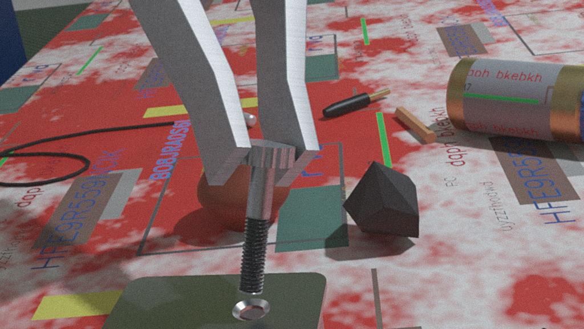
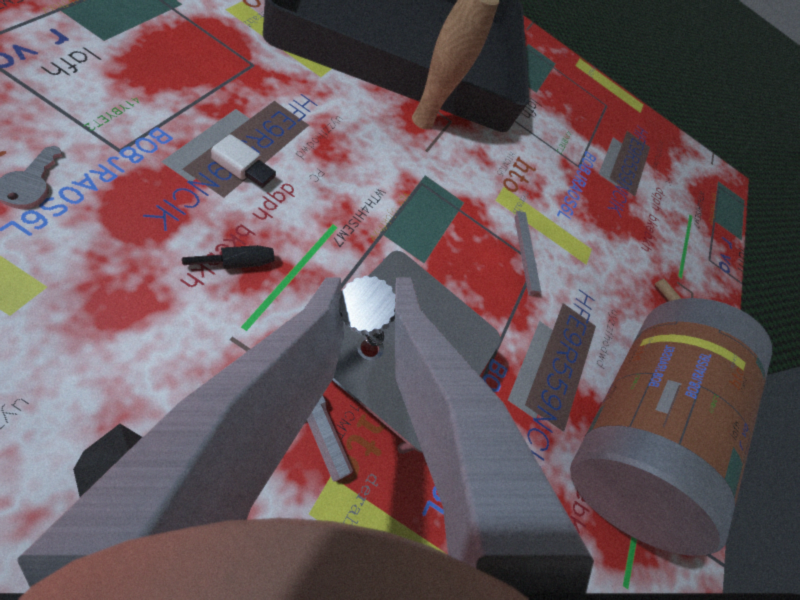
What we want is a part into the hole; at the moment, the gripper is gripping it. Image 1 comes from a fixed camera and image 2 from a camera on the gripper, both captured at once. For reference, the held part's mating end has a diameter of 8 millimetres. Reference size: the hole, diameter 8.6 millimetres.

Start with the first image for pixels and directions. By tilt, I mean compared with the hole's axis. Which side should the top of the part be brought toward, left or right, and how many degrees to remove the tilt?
Left, 15°

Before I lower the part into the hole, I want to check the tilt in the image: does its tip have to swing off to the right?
Yes

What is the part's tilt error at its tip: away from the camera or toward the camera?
The tip is off by 14° toward the camera.

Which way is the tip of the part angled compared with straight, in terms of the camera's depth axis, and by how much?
Toward the camera, 14°

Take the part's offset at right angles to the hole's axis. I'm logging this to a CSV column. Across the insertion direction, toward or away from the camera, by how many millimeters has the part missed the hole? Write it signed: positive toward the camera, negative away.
2
